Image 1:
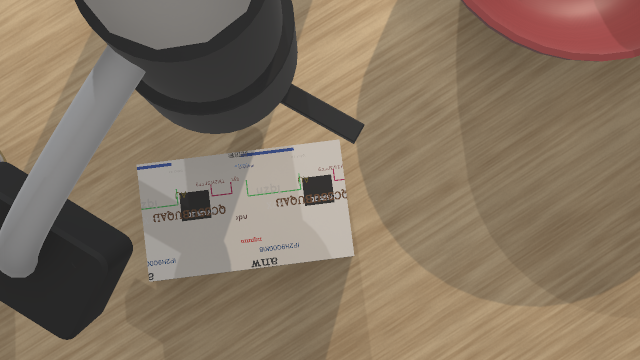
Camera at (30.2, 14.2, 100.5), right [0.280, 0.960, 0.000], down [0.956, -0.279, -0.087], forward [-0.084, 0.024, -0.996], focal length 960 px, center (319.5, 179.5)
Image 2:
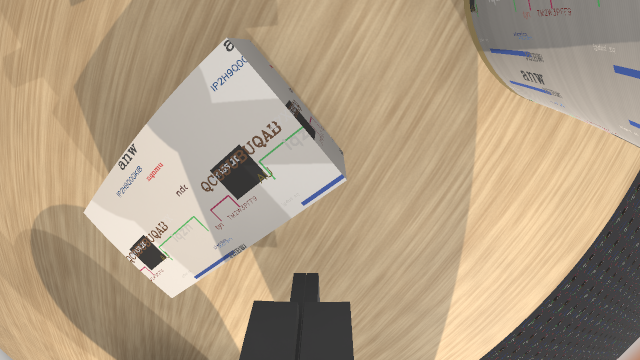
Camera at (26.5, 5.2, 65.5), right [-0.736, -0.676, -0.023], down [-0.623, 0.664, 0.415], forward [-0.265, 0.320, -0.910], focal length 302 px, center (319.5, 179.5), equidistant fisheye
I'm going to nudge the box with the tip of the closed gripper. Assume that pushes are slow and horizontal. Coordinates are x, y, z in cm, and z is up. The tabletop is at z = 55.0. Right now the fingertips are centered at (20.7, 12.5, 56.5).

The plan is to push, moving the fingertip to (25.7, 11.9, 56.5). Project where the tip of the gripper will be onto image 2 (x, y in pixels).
(217, 212)

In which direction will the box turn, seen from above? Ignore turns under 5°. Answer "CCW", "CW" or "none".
none
